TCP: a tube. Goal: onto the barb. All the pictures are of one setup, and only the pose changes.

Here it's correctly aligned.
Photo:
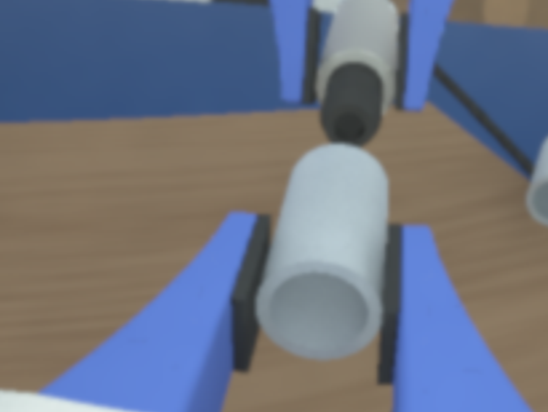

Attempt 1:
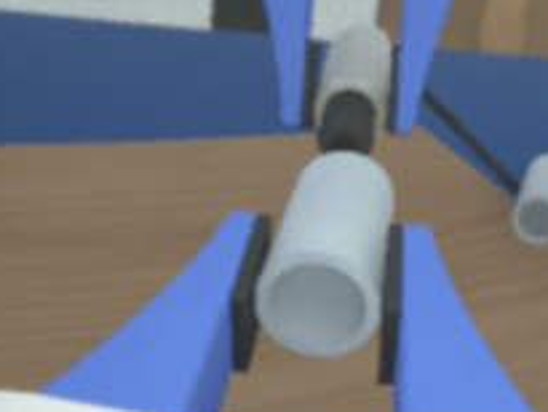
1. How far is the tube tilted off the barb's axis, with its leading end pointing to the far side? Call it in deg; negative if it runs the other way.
2
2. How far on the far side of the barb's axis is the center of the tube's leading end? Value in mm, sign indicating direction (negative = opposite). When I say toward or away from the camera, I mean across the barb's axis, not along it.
-9.2
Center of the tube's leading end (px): (344, 196)
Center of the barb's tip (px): (343, 149)
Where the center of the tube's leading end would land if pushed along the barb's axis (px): (356, 116)

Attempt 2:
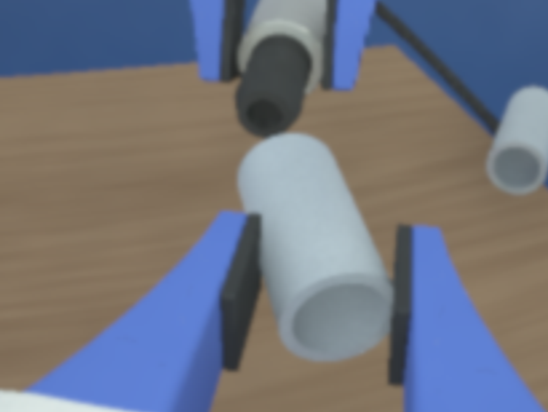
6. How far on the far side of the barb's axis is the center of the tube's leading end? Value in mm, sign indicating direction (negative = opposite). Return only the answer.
3.4
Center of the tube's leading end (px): (286, 175)
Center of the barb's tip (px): (264, 115)
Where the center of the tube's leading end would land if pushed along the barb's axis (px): (295, 138)

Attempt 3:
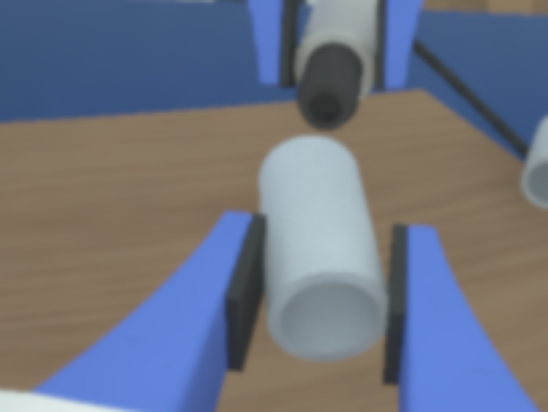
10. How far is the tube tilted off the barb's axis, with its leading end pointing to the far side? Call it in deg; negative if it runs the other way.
-3
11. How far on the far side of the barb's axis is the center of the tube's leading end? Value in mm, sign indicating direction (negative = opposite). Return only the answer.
3.7
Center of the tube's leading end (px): (308, 177)
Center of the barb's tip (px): (325, 107)
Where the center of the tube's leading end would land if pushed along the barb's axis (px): (322, 122)

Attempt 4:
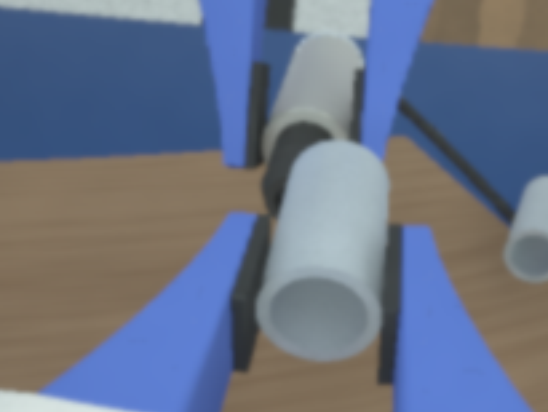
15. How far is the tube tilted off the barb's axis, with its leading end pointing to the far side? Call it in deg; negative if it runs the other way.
-2
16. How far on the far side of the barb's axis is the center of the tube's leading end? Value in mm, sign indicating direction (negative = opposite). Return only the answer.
-8.2
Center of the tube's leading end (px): (339, 183)
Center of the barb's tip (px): (292, 202)
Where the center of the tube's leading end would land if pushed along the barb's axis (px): (340, 175)

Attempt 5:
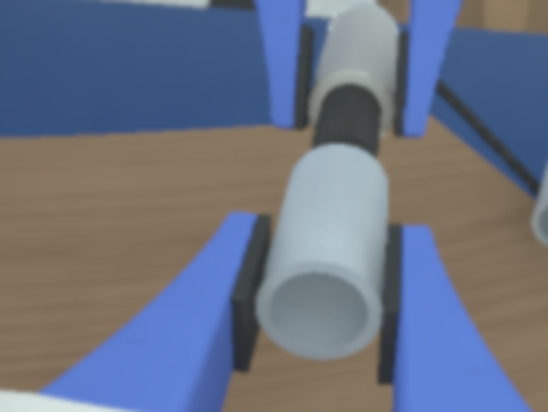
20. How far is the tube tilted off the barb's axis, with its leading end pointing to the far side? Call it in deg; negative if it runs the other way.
0
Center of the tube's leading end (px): (339, 187)
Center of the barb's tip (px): (343, 157)
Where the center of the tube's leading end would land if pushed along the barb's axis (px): (343, 157)

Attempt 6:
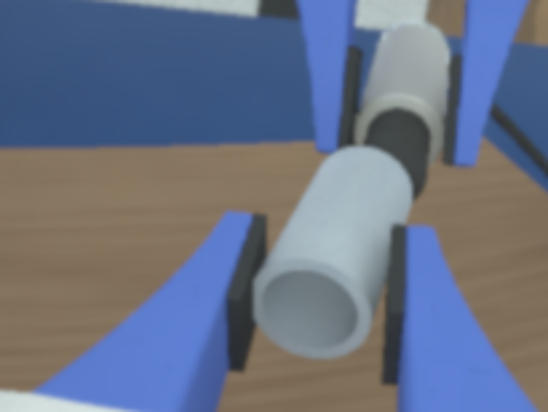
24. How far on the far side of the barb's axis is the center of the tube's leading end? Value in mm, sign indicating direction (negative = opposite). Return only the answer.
-0.2
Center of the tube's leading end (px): (363, 190)
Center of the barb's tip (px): (389, 188)
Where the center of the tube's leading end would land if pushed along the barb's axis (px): (365, 182)

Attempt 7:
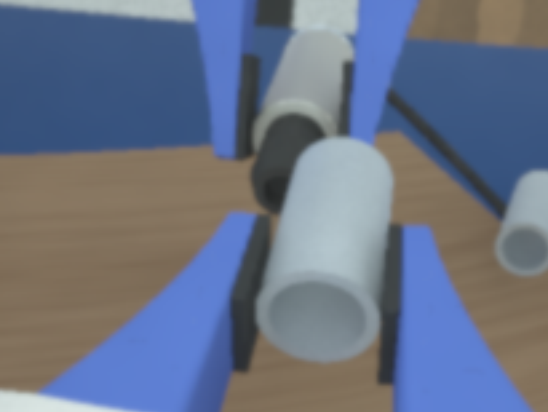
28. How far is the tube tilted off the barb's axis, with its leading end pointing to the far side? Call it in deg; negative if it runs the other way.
-5
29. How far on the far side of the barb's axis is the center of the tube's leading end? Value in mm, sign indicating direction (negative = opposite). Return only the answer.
-8.9
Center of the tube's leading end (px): (343, 179)
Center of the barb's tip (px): (280, 191)
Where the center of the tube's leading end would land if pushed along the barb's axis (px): (345, 166)
